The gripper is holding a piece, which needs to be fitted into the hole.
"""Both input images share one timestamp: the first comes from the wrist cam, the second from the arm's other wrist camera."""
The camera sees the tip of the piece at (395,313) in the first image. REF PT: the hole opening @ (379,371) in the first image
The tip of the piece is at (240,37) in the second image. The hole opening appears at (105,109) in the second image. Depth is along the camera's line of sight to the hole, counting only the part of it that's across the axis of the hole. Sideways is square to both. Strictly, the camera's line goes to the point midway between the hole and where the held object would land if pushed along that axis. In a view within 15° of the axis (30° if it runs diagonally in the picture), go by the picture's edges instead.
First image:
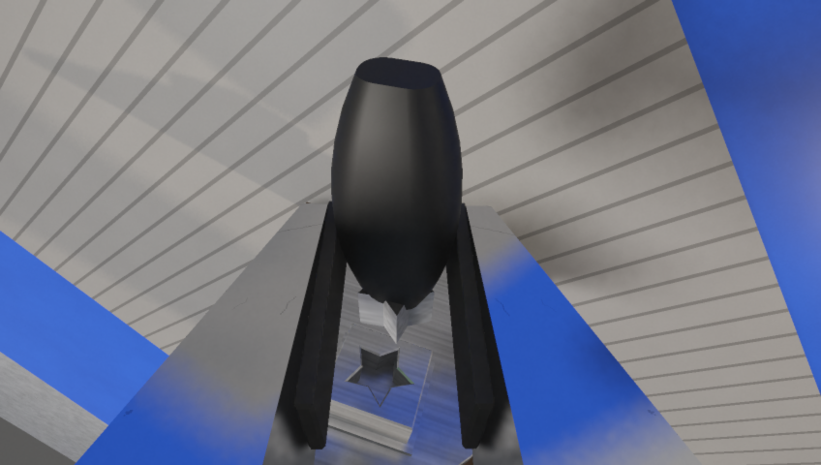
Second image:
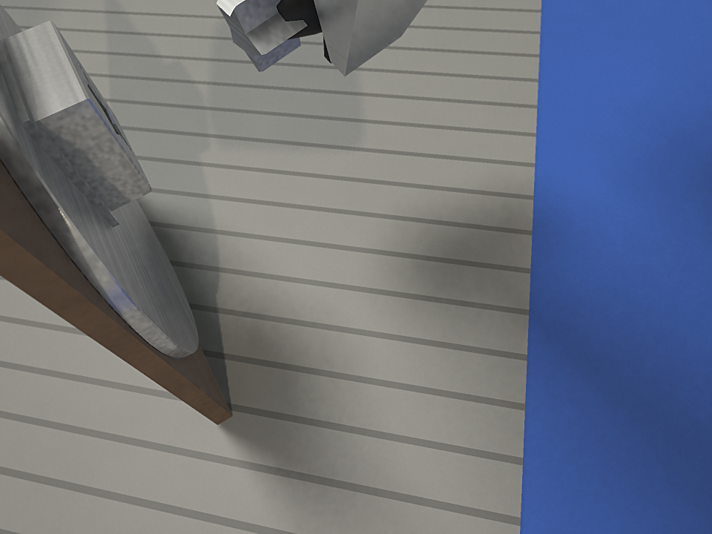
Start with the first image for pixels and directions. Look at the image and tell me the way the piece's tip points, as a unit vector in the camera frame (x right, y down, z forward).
[-0.03, 0.70, 0.71]
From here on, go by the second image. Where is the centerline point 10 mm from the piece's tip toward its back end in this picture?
(281,10)
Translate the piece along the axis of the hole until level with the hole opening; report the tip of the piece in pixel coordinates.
(98,100)
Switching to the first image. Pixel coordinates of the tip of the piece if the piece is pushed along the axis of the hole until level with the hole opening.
(377,379)
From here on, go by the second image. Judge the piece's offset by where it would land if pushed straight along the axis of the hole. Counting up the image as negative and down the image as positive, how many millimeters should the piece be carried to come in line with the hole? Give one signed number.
+2 mm
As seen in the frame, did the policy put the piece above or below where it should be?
Above
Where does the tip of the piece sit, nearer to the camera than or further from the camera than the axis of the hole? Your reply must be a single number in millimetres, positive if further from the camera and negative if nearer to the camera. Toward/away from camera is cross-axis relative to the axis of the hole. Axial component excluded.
-1
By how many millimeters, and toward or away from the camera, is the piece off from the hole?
1 mm toward the camera.
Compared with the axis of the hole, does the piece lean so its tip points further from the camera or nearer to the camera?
Nearer
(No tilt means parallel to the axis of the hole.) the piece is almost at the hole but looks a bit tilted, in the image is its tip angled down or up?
its tip is angled down.
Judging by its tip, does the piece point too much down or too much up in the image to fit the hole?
down
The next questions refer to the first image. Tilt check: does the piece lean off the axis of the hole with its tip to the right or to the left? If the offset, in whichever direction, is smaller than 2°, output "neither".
Right
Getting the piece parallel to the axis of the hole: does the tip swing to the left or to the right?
Left
